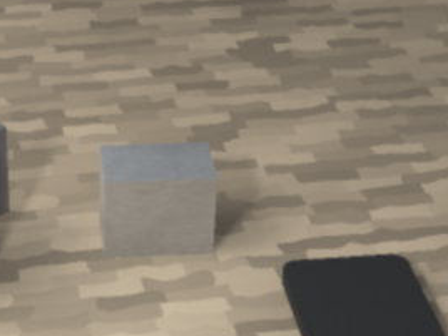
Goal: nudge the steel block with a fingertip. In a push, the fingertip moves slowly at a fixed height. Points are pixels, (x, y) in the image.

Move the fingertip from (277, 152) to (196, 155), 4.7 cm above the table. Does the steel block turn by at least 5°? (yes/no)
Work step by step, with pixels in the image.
In the image, it goes mostly left.
The center of mass is at (156, 199). Projected to the push's height, it's at (157, 172).
The push's line passes above the center of mass.
Pushing left, above the center of mass, turns it counterclockwise.
Answer: yes
